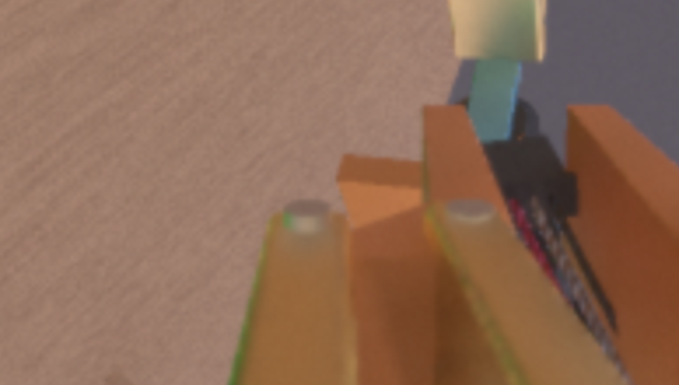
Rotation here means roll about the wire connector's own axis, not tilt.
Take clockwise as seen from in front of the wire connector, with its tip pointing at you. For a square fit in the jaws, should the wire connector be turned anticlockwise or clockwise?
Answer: anticlockwise
